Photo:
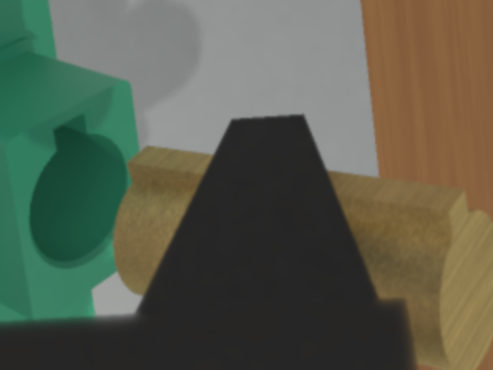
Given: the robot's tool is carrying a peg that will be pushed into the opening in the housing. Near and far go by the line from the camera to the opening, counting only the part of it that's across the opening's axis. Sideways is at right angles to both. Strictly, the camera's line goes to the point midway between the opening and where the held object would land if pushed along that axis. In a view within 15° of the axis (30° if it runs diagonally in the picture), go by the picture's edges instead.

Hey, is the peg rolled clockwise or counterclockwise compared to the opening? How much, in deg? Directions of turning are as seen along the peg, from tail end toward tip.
3° counterclockwise

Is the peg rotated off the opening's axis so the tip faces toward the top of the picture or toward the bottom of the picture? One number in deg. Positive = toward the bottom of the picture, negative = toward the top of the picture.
+9

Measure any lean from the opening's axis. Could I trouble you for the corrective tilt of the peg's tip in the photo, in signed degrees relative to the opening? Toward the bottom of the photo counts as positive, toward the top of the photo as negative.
-9°

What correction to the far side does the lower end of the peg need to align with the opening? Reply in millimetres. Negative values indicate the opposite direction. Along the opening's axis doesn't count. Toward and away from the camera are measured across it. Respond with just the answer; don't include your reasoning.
0

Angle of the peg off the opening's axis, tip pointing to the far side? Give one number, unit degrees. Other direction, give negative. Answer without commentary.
-1

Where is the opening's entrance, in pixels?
(83, 198)

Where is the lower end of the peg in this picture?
(156, 228)

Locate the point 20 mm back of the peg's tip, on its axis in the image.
(285, 254)

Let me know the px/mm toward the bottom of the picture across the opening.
7.6

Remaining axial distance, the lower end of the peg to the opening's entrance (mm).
14 mm

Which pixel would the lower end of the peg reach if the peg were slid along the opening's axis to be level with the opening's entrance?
(83, 198)

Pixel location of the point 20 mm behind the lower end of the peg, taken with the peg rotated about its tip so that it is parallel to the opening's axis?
(275, 278)
